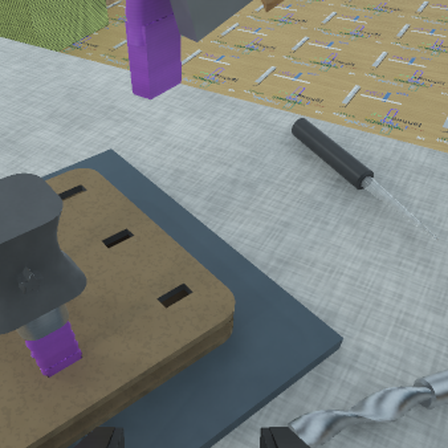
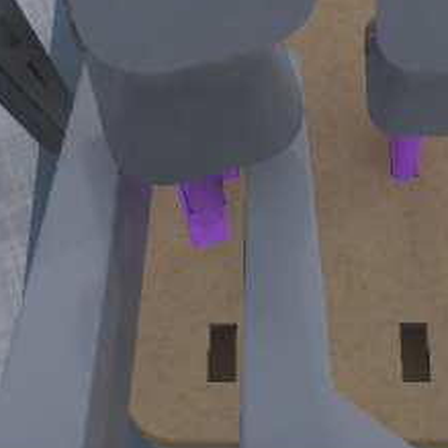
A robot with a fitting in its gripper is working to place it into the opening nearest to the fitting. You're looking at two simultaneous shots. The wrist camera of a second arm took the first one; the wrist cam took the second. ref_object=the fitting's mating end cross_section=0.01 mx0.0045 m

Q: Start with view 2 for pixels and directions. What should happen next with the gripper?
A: Tilt the fitting's top 3 degrees to the far side, pivoting on its leading end. Twist it 17 degrees clockwise, as seen from its top. Then slide it straight in.
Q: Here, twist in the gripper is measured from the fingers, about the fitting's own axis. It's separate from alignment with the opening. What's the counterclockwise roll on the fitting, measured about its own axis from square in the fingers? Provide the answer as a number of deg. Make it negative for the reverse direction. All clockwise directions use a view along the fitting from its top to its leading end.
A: 17
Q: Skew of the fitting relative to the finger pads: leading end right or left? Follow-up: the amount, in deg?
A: 1 degree left
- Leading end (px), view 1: (157,88)
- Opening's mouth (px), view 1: (175,295)
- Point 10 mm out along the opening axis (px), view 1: (173,272)
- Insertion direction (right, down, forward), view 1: [0.02, 0.62, 0.79]
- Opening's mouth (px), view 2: (222,352)
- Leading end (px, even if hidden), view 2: (200,208)
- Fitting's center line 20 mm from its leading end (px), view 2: (194,142)
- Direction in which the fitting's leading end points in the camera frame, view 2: [-0.02, 0.44, 0.90]
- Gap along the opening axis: 62.4 mm
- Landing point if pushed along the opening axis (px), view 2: (221,351)
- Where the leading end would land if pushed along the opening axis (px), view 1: (174,295)
